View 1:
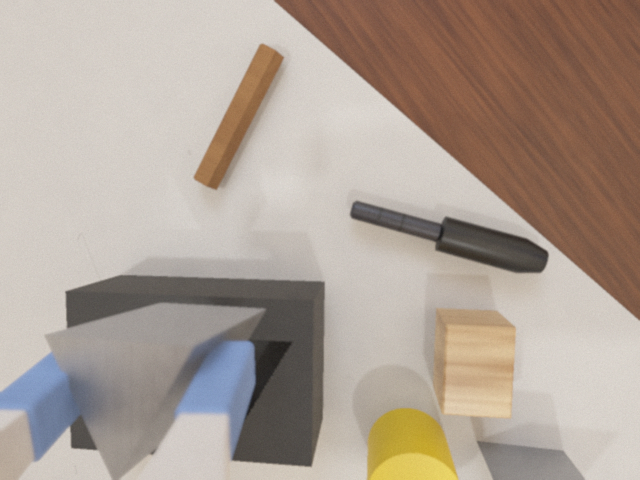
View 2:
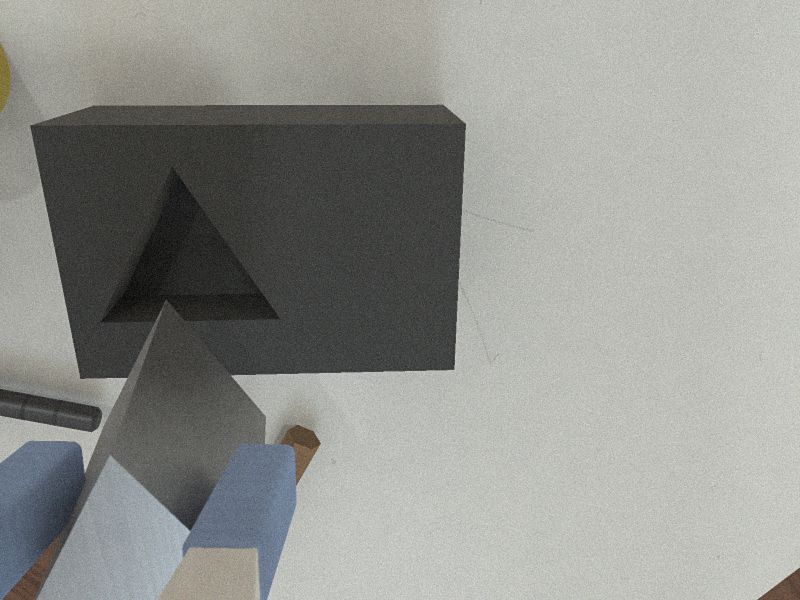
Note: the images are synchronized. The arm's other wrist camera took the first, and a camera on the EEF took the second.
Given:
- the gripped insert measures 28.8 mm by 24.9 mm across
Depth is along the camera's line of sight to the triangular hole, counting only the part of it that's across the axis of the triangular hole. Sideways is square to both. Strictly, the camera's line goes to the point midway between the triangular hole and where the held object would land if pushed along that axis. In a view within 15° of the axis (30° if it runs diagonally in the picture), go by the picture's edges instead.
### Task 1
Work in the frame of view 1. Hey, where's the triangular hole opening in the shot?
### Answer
(234, 372)
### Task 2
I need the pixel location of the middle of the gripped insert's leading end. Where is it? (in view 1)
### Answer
(211, 338)
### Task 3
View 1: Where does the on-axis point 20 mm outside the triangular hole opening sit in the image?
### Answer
(210, 401)
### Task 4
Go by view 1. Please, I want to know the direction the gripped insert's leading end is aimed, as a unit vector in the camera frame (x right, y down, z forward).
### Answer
[0.19, -0.01, 0.98]
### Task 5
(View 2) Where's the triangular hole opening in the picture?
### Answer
(185, 272)
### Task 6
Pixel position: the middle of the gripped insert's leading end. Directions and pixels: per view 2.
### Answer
(179, 384)
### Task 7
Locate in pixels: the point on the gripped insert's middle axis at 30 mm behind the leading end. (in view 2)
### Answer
(148, 507)
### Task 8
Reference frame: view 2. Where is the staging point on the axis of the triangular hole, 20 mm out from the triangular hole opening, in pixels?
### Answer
(156, 315)
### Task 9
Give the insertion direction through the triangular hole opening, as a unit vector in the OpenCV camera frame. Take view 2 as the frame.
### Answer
[-0.06, -0.38, 0.92]
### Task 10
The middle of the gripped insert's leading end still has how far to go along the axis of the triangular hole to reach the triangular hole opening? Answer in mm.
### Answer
16.0 mm
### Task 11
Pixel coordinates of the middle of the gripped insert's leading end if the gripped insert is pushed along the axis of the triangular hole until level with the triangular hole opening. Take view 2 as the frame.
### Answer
(198, 343)
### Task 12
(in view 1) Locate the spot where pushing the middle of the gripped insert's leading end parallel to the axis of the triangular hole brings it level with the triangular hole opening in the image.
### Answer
(230, 321)
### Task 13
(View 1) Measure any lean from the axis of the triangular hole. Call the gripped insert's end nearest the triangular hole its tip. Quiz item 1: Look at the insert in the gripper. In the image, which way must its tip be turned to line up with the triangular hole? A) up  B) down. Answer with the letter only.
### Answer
A
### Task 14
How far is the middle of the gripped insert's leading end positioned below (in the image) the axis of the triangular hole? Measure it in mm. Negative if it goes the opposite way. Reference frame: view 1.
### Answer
-15.0
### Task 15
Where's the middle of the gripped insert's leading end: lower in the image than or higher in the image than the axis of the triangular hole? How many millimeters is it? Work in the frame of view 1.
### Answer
Higher, 15.0 mm
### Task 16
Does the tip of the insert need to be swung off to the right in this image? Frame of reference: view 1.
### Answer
No.
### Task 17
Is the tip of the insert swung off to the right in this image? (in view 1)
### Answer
Yes.
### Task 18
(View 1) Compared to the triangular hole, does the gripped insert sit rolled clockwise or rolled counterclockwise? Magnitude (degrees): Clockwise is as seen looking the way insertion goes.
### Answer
0°
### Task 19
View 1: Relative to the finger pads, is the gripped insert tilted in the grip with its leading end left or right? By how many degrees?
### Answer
Right, 10°
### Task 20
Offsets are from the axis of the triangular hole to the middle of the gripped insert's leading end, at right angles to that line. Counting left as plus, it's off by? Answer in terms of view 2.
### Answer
-8.7 mm
